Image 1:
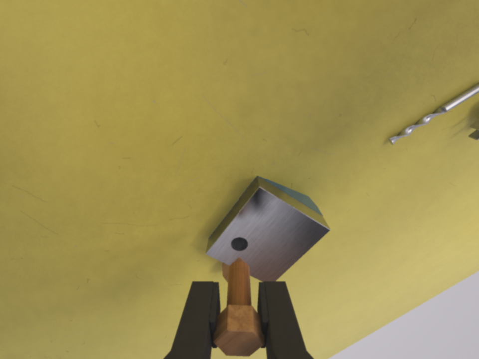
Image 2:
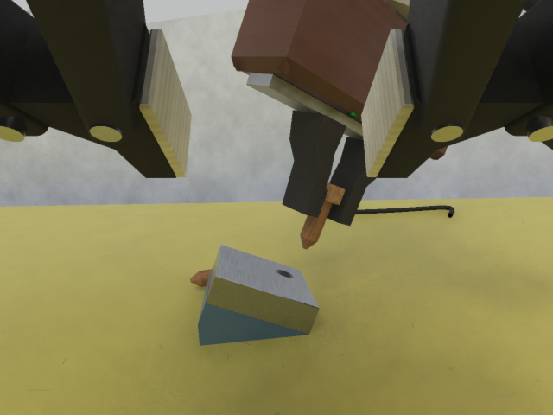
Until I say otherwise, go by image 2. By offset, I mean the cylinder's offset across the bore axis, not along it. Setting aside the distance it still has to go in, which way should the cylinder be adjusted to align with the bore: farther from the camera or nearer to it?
Farther

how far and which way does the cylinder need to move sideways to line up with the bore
5.7 mm left

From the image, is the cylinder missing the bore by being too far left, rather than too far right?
No

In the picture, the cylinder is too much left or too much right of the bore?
Too much right
